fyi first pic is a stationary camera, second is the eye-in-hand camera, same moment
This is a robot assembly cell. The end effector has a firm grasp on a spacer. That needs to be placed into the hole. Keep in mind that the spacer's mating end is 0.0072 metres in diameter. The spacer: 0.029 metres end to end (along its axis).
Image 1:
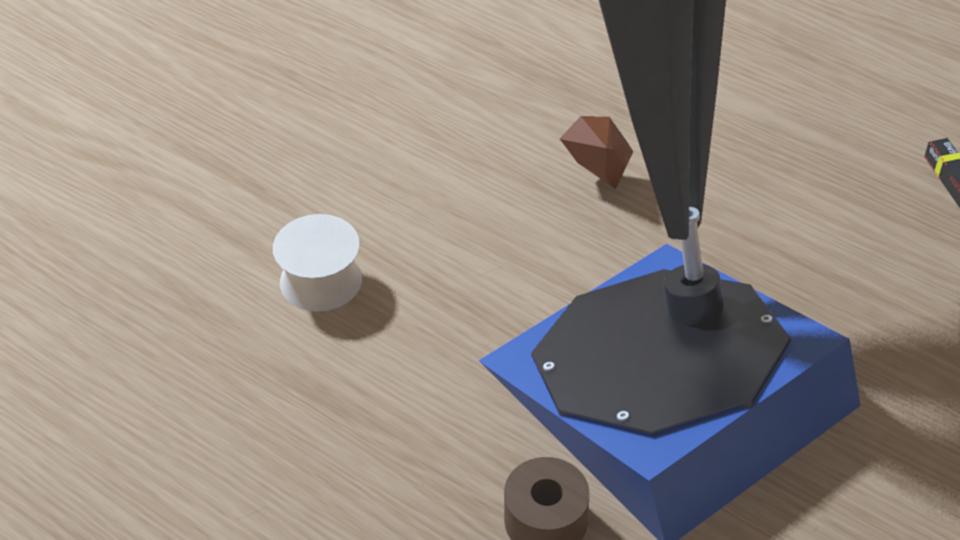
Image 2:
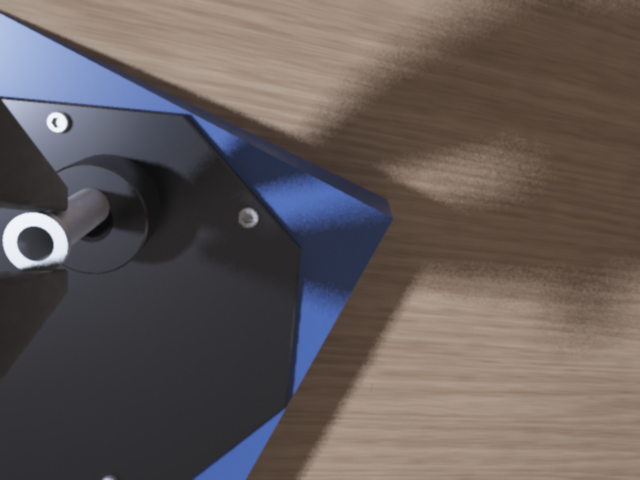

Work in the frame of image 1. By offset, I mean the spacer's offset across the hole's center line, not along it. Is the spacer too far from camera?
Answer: Yes
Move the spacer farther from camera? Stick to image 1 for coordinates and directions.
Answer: No
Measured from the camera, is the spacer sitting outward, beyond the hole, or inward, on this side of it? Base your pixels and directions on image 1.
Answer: Outward
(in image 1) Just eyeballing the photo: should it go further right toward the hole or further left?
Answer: It should go further left.
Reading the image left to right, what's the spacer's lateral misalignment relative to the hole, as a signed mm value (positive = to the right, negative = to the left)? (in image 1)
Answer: +1.5 mm
